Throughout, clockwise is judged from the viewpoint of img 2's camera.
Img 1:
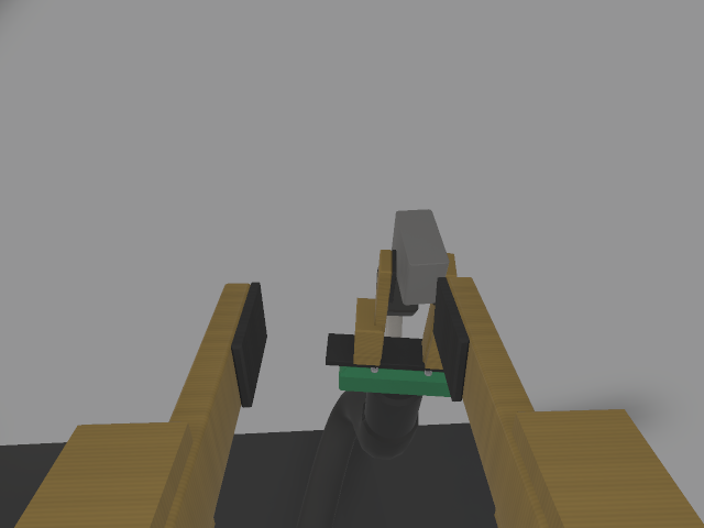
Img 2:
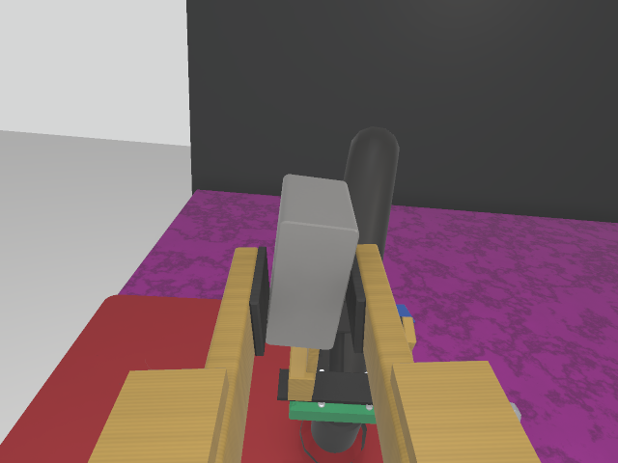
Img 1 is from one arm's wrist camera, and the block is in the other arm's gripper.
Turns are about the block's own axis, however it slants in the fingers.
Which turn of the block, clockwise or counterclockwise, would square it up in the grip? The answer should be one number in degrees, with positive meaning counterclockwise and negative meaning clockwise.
9.3

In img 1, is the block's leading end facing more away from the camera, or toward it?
Toward

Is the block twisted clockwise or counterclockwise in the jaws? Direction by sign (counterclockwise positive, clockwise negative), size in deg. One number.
-9.3
